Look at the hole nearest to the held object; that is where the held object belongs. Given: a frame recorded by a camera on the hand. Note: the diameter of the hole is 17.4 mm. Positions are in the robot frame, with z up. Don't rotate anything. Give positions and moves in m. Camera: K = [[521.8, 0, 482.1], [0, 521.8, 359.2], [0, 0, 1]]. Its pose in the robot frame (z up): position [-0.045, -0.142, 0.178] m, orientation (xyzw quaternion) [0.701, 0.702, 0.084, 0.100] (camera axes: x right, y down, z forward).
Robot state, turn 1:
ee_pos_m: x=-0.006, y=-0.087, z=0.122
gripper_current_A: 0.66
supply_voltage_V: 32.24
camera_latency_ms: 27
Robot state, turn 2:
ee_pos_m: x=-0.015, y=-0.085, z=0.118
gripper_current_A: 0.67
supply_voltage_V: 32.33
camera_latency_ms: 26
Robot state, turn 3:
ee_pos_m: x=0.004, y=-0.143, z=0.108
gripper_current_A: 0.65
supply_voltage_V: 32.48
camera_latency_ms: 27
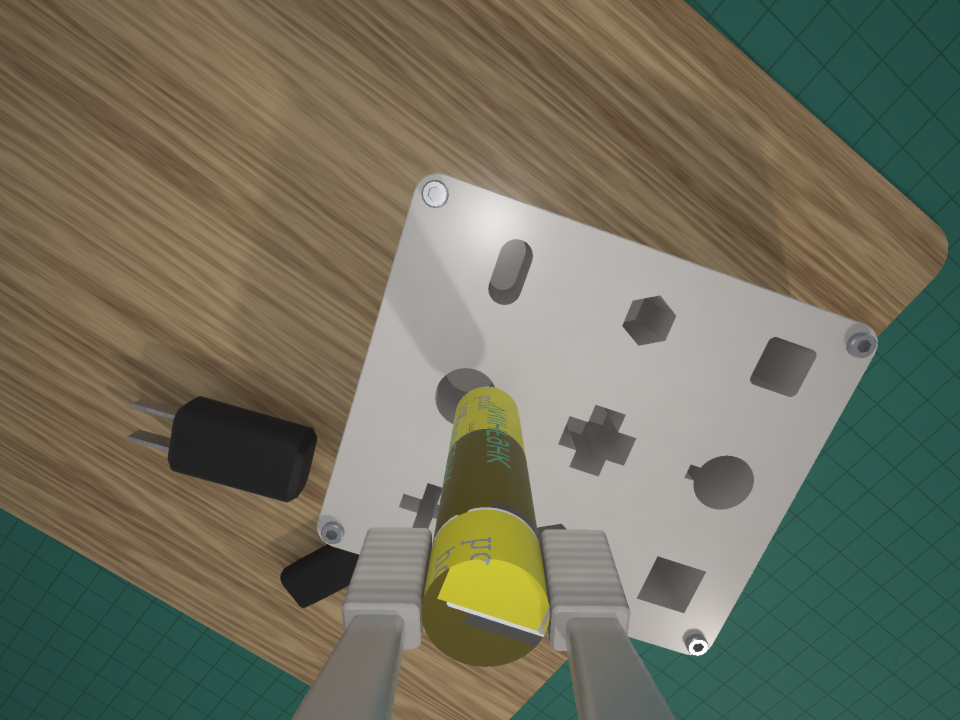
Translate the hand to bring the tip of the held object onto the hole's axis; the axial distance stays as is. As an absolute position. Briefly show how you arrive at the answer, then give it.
Now at x=0.004, y=-0.143, z=0.108
Move by x=-0.001, y=-0.006, z=0.000
x: 0.004 - 0.001 = 0.003
y: -0.143 - 0.006 = -0.149
z: 0.108 + 0.000 = 0.108
=> x=0.003, y=-0.149, z=0.108

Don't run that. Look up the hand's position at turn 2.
x=-0.015, y=-0.085, z=0.118

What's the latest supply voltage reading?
32.48 V
